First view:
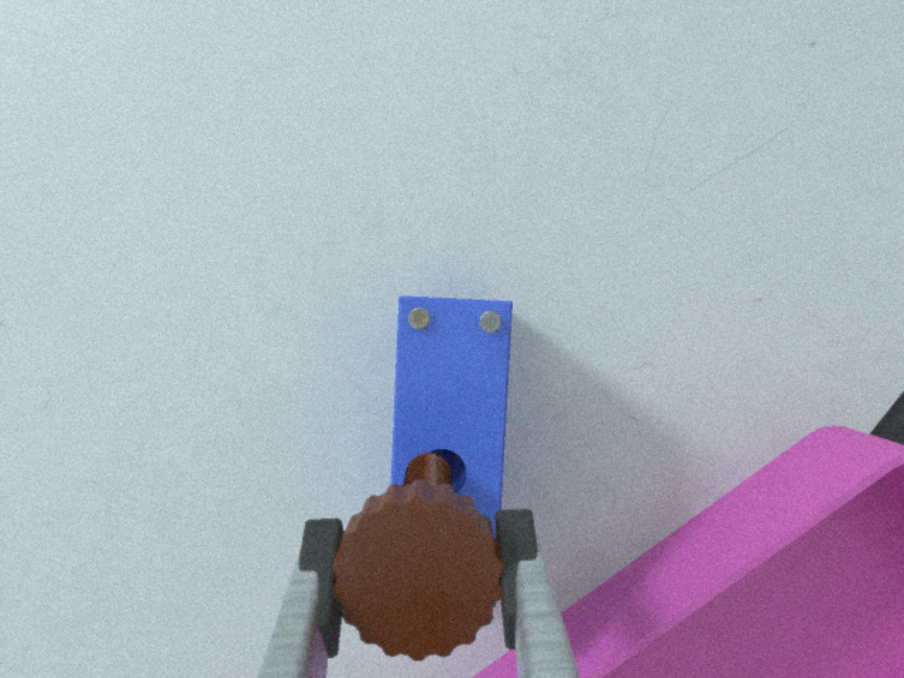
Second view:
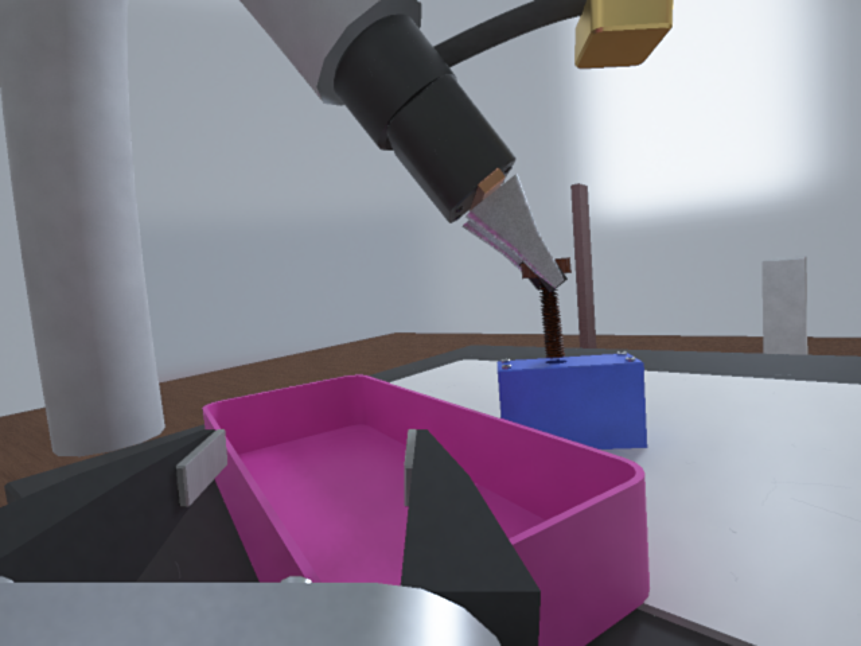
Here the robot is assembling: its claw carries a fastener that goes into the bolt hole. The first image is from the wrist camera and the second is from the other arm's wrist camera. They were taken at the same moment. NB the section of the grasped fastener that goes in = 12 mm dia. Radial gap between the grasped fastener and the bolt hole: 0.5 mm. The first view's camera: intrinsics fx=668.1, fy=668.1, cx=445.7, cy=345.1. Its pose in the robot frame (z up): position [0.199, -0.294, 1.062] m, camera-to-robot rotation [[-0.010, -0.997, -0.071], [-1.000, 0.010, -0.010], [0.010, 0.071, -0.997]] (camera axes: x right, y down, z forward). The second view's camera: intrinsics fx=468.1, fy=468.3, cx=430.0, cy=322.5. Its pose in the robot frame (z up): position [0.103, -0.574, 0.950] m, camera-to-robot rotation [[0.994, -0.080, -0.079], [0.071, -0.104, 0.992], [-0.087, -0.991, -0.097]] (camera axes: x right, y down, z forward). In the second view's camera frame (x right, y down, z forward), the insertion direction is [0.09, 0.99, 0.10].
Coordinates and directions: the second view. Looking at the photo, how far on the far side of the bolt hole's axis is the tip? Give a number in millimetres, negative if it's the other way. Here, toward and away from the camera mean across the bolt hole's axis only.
3.4
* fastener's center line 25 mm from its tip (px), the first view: [424, 509]
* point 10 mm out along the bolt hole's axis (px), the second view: [555, 345]
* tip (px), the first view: [428, 474]
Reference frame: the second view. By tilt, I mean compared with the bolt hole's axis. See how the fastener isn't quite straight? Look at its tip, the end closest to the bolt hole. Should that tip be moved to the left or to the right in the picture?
Left
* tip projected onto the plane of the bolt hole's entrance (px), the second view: [555, 360]
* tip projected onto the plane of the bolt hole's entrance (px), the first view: [428, 472]
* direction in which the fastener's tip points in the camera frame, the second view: [0.13, 0.99, 0.08]
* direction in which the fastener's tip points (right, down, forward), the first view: [0.00, -0.11, 0.99]
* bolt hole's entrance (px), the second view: [556, 361]
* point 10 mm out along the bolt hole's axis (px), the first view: [441, 484]
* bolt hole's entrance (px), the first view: [441, 473]
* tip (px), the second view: [555, 357]
